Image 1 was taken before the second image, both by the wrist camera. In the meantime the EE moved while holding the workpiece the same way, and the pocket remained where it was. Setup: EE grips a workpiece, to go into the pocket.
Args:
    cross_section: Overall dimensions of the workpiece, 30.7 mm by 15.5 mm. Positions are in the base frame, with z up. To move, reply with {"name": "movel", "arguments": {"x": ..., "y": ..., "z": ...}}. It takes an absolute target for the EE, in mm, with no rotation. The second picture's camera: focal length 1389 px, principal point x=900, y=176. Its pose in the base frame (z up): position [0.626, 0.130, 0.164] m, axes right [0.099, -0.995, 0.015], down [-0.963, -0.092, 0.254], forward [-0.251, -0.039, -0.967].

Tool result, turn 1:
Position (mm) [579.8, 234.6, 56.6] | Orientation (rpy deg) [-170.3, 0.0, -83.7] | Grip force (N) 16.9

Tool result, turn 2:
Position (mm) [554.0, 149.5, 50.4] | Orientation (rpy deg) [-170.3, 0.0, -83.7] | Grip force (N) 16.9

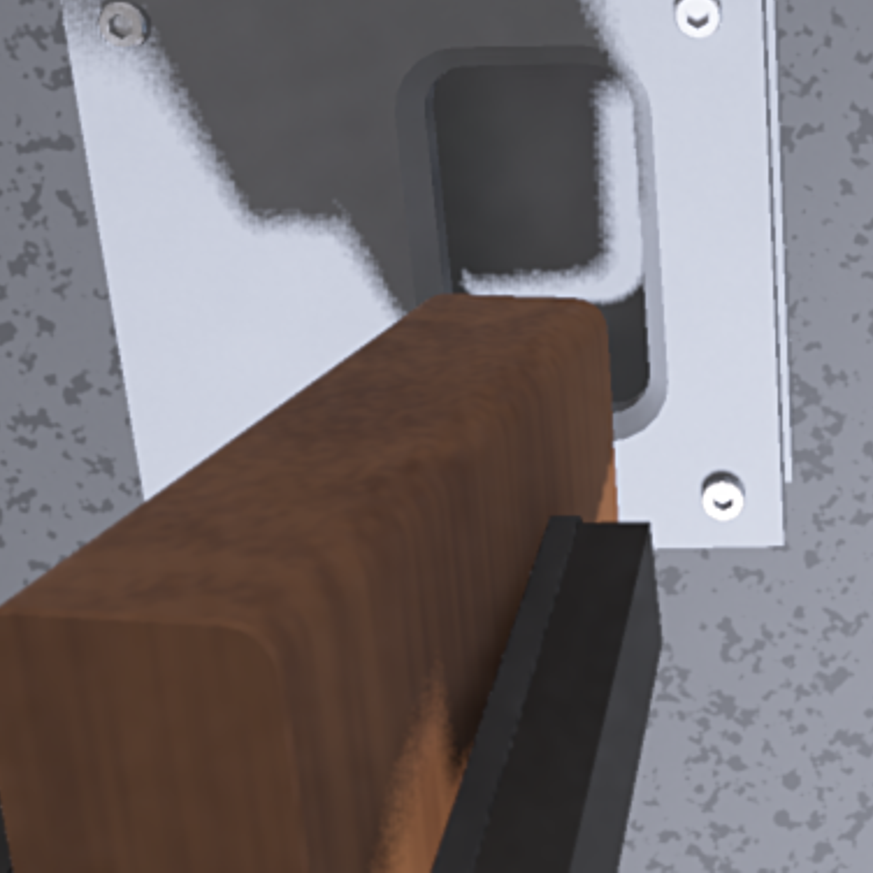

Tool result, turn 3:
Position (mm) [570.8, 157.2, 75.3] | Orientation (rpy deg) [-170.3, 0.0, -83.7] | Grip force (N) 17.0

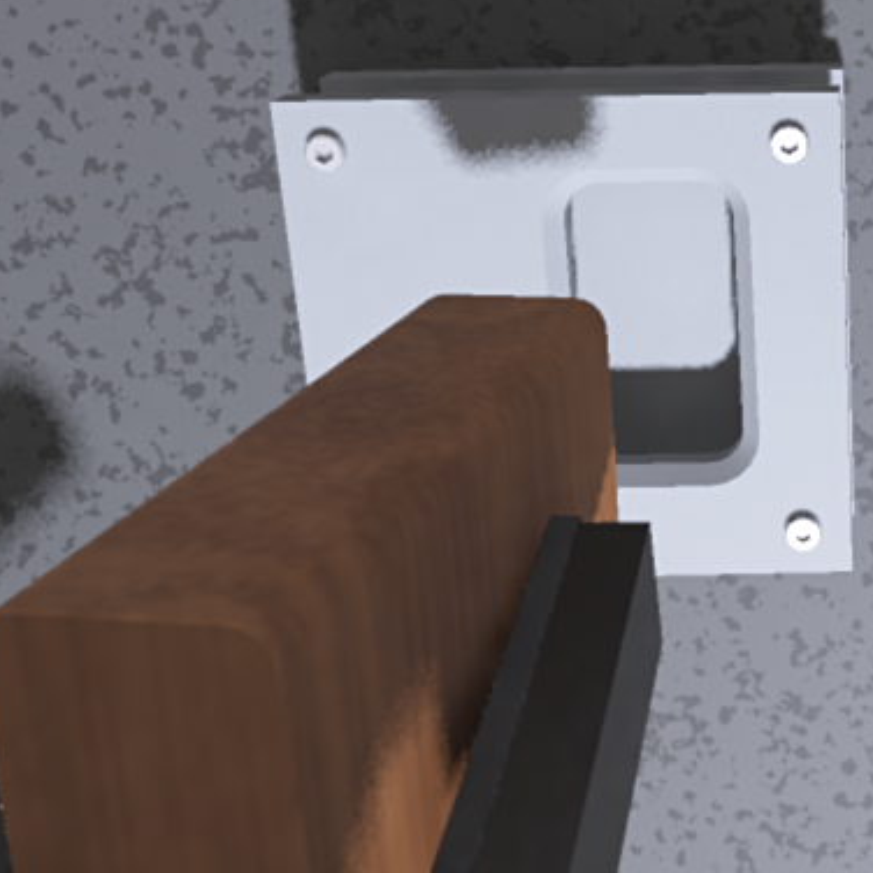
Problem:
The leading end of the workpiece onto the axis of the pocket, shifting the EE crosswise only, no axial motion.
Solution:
{"name": "movel", "arguments": {"x": 566.7, "y": 153.4, "z": 75.3}}
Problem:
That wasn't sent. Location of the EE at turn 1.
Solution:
[579.8, 234.6, 56.6]
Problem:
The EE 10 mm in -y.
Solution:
{"name": "movel", "arguments": {"x": 570.8, "y": 147.2, "z": 75.3}}
